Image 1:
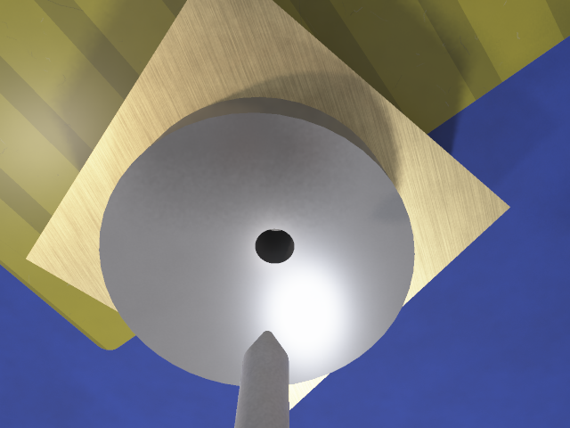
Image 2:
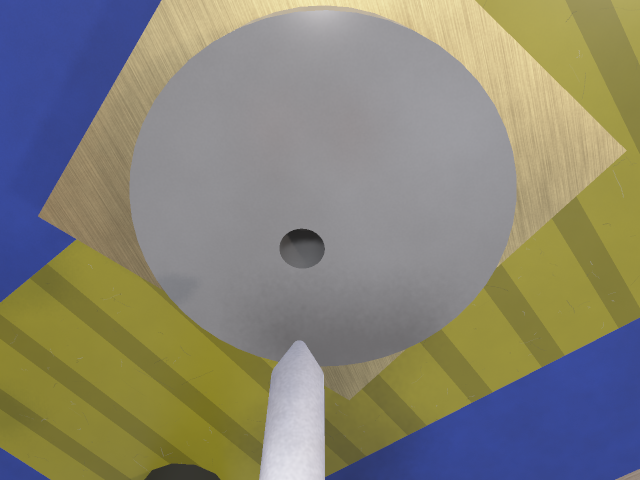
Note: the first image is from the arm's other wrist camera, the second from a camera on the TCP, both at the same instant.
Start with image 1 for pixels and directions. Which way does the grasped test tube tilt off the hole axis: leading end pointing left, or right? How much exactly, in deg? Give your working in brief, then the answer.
Leading end at [267, 335]
30 mm back along its center line: [262, 417]
If it were straight, that would be at [262, 421]
The difference has a component of 0.3 px left
At about 4.35 px/mm, that's 0.3 / 4.35 = 0.1 mm
Its back end leans asin(0.1 / 30) = 0° that way
Answer: 0°
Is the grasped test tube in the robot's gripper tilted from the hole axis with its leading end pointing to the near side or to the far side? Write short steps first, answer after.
Leading end at [267, 335]
30 mm back along its center line: [262, 417]
If it were straight, that would be at [262, 421]
The difference has a component of 3.4 px to the near side
At about 3.13 px/mm, that's 3.4 / 3.13 = 1.1 mm
Its back end leans asin(1.1 / 30) = 2° that way, so its leading end points to the far side
Answer: far side
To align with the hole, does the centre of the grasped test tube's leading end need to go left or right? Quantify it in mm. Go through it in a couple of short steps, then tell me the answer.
Leading end at [267, 335], hole at [274, 246]
Gap along the axis ≈ 52.2 mm
Pushed straight in, it lands at [272, 248]
Its miss has a component of 2.4 px left
Scale that way ≈ 2.49 px/mm
Offset = 2.4 / 2.49 = 1.0 mm
Answer: right, 1.0 mm
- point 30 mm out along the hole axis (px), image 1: [272, 289]
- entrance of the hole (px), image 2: [302, 249]
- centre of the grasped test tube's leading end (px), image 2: [299, 345]
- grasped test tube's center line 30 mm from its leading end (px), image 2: [293, 447]
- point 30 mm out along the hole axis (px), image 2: [298, 298]
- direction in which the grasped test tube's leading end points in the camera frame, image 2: [0.00, -0.50, 0.87]
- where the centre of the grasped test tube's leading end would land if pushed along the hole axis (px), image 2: [305, 246]
